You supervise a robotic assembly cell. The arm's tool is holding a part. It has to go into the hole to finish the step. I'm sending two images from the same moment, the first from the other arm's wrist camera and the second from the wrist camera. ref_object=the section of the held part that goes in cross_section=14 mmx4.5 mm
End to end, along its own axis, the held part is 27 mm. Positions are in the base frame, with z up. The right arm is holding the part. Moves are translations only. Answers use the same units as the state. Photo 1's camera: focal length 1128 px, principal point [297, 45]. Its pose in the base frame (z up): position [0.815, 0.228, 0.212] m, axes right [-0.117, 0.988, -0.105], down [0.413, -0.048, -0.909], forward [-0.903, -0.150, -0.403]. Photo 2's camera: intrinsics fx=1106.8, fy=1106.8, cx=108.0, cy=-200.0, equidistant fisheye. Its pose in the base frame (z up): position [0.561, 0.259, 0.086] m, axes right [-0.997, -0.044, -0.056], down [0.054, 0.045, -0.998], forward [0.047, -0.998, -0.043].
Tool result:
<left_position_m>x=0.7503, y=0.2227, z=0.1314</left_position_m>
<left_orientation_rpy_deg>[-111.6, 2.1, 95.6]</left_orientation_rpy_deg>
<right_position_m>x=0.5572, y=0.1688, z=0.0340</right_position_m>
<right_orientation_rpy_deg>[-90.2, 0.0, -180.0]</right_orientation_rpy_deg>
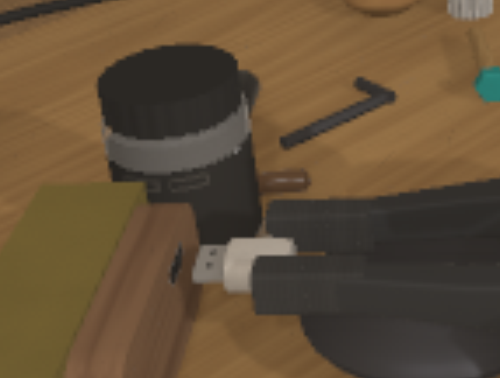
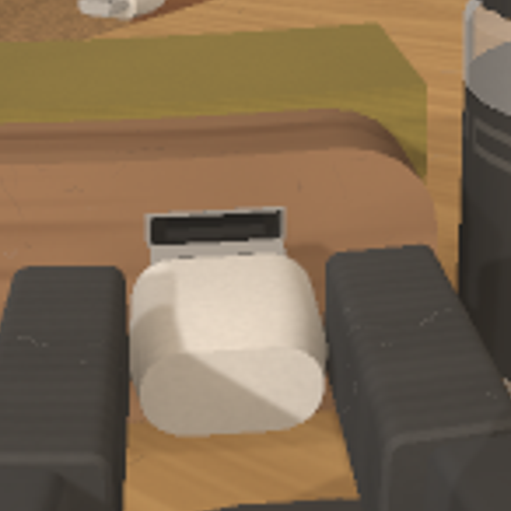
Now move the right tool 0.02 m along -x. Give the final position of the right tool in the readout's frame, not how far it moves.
x=0.5372, y=0.1688, z=0.0340
